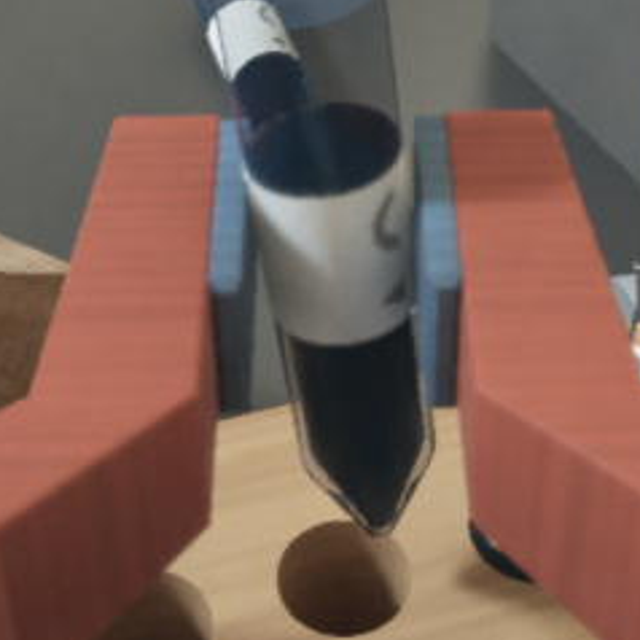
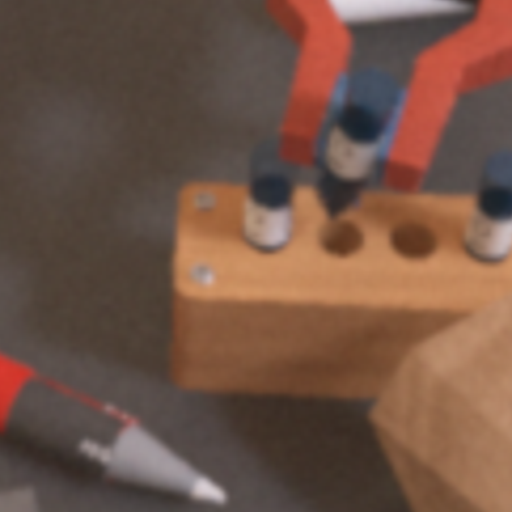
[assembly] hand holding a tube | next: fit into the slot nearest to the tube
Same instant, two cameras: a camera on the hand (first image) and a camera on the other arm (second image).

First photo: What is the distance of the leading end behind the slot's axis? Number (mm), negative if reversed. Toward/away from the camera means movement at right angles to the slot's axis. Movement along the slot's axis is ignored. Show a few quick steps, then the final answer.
The first photo: leading end at [380, 525], slot at [343, 576]
The second photo: leading end at [331, 214], slot at [340, 237]
Let g be the gap along the axis, d the offset away from the first photo's camera, and s the offset to the right in the first photo
s ≈ 2.7 mm
In the first photo it looks 3.7 mm out along the axis: 0.53 g + 0.85 d - 0.02 s = 3.7
In the second photo it looks 4.4 mm out along the axis: 0.61 g - 0.78 d + 0.11 s = 4.4
Solving: g = 6.9 mm, d = 0.1 mm
So: 0.1
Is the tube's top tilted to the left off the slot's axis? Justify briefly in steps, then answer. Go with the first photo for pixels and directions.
Leading end at [380, 525]
30 mm back along its center line: [331, 211]
If it were straight, that would be at [383, 247]
The difference has a component of 52.1 px to the left
At about 16.28 px/mm, that's 52.1 / 16.28 = 3.2 mm
Its top leans asin(3.2 / 30) = 6° that way, so its leading end points to the right
So: Yes
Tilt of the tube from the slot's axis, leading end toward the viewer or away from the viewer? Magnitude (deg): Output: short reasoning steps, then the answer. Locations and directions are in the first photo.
Leading end at [380, 525]
30 mm back along its center line: [331, 211]
If it were straight, that would be at [383, 247]
The difference has a component of 40.5 px away from the viewer
At about 11.71 px/mm, that's 40.5 / 11.71 = 3.5 mm
Its top leans asin(3.5 / 30) = 7° that way, so its leading end points toward the viewer
So: Toward, 7°
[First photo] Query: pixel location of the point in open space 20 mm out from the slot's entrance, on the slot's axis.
[341, 419]
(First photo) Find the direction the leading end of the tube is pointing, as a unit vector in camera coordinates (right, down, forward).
[0.12, 0.76, 0.64]
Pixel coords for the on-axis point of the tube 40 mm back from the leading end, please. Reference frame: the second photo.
[367, 109]
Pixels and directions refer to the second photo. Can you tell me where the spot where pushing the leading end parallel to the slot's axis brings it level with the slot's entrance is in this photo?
[327, 234]
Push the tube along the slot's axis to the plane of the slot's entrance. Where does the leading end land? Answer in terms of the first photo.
[379, 575]
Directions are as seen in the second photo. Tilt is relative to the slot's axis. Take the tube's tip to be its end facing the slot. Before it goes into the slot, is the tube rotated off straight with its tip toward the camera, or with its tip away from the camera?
It's rotated with its tip away from the camera.
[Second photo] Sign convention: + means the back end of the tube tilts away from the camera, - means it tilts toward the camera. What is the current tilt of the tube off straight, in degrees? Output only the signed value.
-7
